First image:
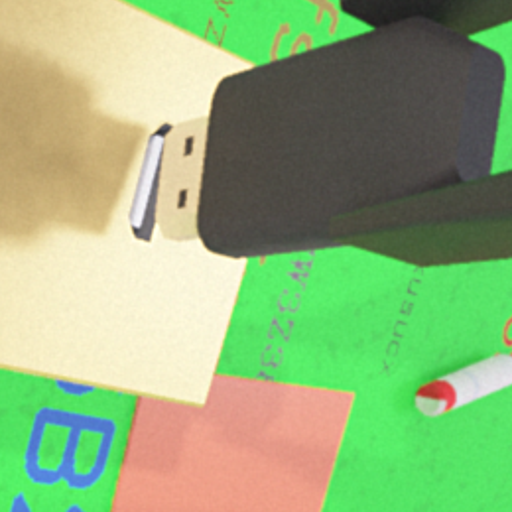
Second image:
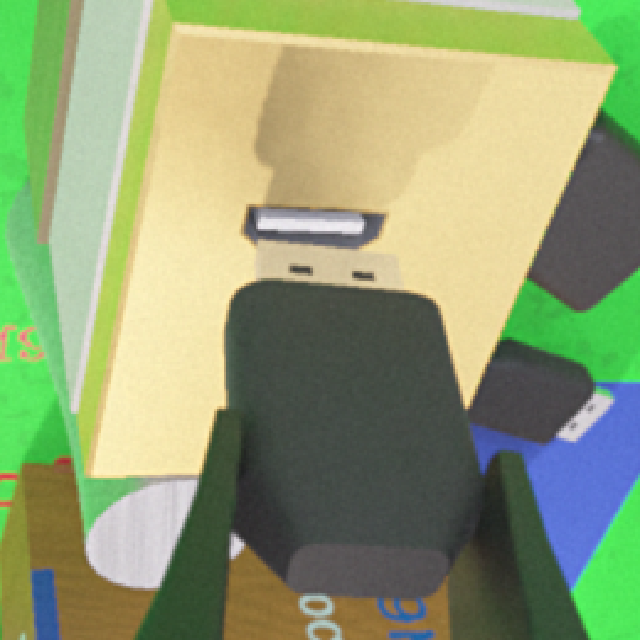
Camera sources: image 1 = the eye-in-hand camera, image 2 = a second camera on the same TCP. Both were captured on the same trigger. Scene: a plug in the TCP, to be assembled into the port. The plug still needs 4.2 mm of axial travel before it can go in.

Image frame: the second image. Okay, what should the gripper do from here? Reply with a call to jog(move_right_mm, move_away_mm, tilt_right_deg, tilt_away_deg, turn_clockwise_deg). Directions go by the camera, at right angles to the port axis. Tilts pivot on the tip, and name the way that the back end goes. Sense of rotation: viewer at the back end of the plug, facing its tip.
jog(0.2, -0.8, 8, 5, 3)
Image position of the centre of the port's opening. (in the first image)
(152, 182)
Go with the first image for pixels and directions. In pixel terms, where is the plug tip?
(171, 182)
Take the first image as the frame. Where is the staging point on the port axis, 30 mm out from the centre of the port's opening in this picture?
(359, 184)
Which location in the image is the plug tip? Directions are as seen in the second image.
(323, 263)
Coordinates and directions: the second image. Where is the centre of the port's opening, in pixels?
(313, 230)
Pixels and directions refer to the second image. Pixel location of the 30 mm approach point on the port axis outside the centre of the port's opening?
(400, 453)
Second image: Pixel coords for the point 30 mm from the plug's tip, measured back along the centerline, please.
(357, 497)
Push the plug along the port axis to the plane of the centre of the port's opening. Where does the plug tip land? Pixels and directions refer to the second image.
(313, 236)
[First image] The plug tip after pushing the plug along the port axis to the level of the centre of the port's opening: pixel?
(147, 182)
